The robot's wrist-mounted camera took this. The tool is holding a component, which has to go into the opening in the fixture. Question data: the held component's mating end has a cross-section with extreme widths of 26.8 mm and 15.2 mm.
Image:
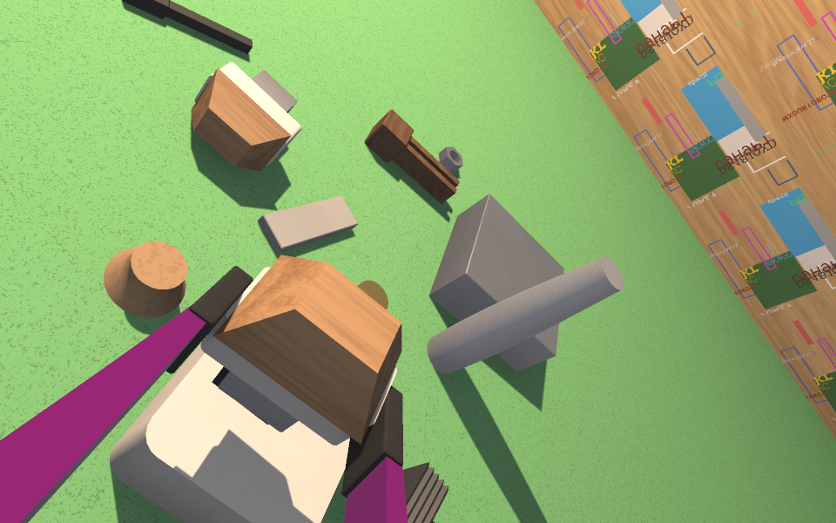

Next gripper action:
Tilt the component's back end 5° down in the image, pivoting on its tip. Shift the component 3.7 mm up in the image and 11.9 mm farther from the camera. Then slide it straight in.
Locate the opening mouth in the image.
(251, 387)
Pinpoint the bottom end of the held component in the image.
(260, 394)
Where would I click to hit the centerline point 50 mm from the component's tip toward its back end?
(330, 334)
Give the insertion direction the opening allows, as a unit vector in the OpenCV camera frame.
[-0.65, 0.43, 0.62]
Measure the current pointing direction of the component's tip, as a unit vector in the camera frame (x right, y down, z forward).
[-0.60, 0.51, 0.62]
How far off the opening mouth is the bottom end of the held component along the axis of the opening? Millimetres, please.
23.8 mm
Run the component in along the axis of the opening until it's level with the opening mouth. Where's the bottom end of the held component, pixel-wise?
(231, 411)
